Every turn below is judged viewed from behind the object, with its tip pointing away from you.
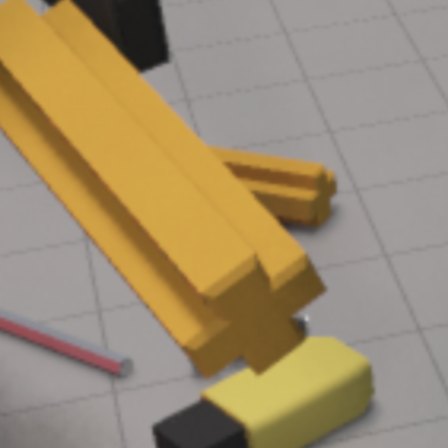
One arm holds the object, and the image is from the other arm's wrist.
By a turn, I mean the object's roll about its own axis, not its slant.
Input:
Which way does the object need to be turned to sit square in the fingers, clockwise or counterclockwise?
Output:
counterclockwise

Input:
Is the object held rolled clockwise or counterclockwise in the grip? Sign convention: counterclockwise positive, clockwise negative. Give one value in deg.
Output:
-16.9
